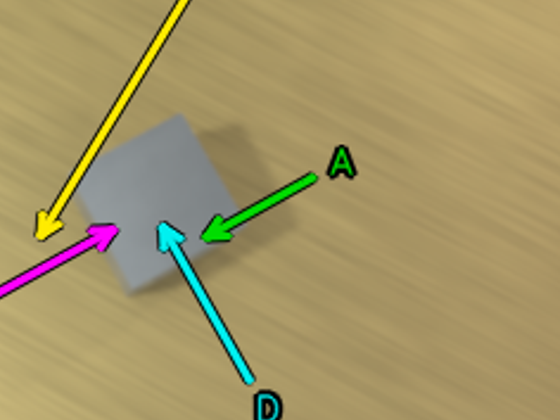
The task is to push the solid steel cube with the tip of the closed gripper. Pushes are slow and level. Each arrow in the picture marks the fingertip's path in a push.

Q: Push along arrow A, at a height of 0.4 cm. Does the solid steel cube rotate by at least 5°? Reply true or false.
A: true
